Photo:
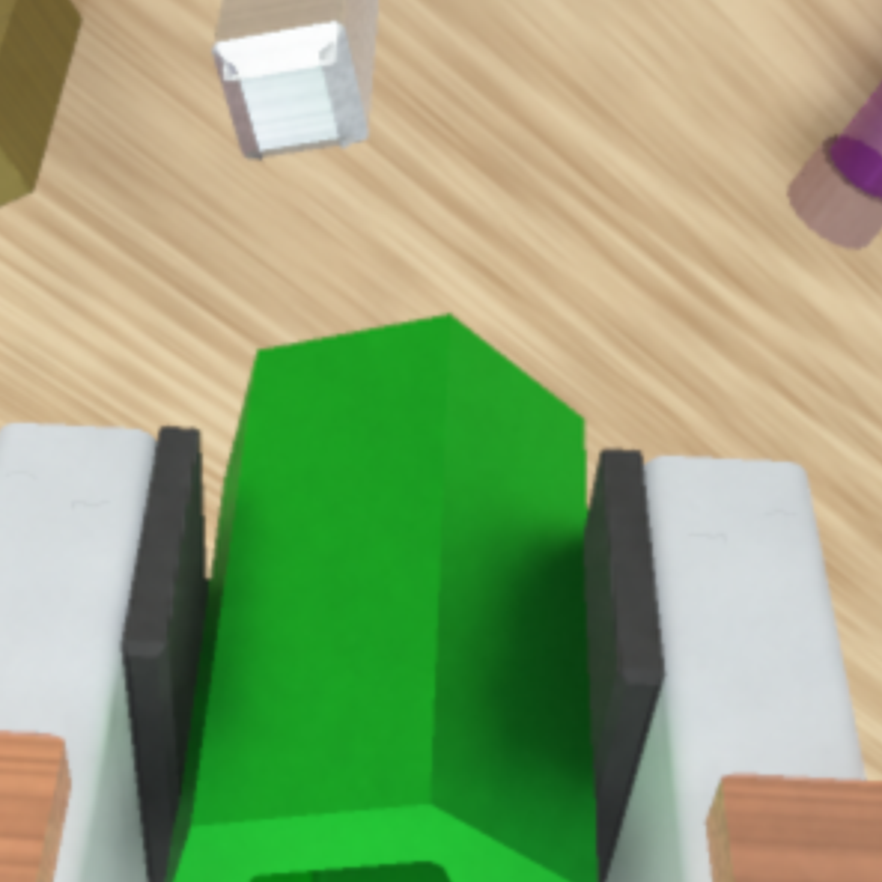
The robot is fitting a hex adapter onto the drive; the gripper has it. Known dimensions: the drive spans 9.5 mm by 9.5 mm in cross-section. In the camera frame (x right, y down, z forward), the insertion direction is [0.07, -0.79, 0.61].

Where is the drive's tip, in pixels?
(289, 108)
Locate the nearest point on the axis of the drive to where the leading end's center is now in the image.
(254, 379)
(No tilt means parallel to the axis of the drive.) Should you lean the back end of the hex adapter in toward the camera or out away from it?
toward
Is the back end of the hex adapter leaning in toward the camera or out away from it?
away
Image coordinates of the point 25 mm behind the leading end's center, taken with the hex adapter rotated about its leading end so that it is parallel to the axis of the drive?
(382, 780)
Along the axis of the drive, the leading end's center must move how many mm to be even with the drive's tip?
28.0 mm
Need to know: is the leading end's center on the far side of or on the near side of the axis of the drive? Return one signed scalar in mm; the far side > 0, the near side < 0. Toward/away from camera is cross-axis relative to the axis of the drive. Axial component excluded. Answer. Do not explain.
4.4
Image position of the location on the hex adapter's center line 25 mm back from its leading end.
(376, 792)
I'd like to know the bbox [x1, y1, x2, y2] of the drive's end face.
[222, 49, 354, 164]
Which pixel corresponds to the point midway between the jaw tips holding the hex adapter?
(388, 578)
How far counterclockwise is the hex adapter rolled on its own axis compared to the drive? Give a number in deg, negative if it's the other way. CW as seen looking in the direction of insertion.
5
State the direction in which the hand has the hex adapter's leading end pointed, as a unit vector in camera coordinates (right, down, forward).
[0.08, -0.82, 0.57]
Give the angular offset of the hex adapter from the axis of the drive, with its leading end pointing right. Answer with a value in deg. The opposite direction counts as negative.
0
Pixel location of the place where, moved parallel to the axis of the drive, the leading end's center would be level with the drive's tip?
(411, 173)
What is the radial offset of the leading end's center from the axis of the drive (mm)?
10.1 mm
